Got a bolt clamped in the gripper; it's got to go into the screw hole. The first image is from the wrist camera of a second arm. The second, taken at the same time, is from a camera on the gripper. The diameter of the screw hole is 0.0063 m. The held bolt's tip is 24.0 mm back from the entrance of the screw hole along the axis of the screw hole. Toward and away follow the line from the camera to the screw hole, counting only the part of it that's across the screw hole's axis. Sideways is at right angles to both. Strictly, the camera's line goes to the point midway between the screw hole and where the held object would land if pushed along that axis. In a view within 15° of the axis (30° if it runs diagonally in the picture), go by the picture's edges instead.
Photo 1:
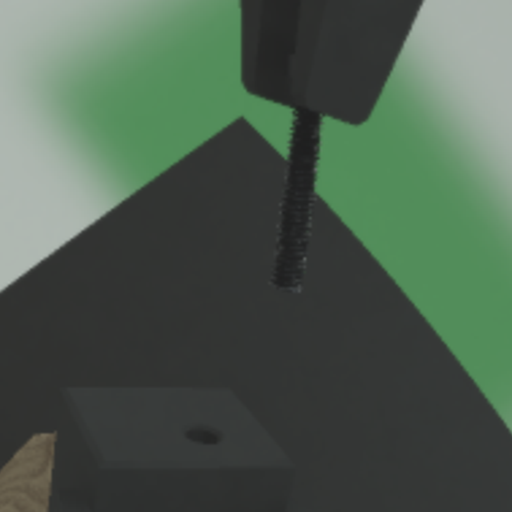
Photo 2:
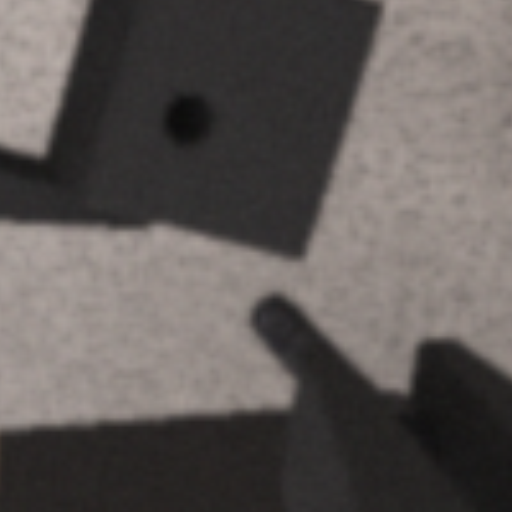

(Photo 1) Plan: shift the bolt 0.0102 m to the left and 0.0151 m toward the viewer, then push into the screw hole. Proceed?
Yes. It's already straight, so go ahead.
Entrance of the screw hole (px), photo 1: (202, 433)
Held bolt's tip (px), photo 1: (285, 287)
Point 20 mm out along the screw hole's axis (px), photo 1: (219, 323)
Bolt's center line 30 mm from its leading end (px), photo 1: (307, 117)
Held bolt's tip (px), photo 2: (273, 316)
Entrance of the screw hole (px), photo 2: (190, 120)
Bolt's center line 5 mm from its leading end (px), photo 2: (285, 330)
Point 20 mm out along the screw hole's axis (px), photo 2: (233, 155)
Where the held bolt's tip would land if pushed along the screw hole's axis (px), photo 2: (220, 258)
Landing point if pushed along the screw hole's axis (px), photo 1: (263, 412)
